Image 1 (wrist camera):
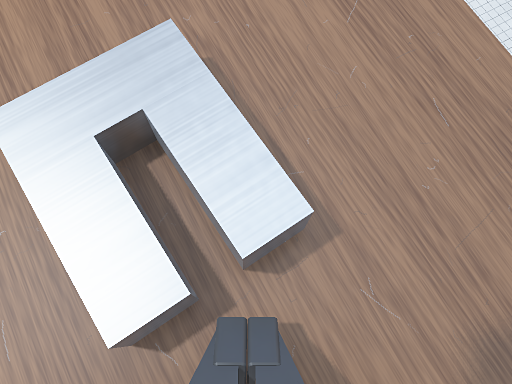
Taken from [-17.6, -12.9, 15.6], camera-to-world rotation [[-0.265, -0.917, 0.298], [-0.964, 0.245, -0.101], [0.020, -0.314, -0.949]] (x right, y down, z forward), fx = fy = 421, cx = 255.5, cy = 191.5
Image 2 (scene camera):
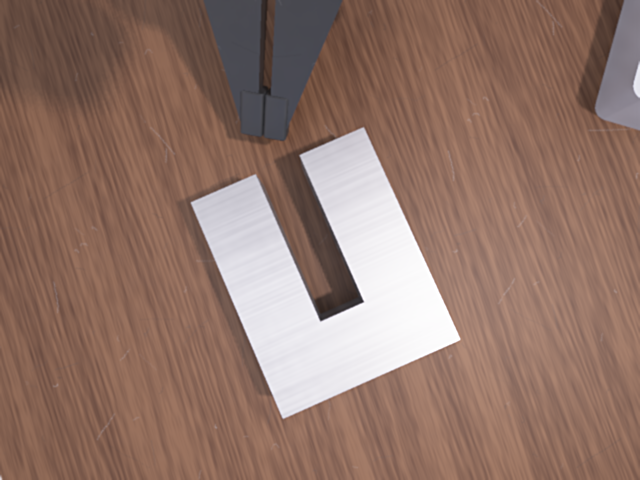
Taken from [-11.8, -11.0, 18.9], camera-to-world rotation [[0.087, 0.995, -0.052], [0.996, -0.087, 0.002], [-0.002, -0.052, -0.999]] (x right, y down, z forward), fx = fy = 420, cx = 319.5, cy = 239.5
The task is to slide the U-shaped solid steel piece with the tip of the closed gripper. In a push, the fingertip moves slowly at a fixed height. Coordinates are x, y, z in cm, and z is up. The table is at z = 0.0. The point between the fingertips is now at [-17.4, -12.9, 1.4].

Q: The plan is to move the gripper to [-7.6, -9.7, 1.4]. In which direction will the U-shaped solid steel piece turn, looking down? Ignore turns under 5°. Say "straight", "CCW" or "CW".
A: straight

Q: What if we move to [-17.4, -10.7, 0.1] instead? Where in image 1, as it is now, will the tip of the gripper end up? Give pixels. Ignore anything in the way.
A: [186, 345]

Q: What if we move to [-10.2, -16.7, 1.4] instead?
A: [293, 107]
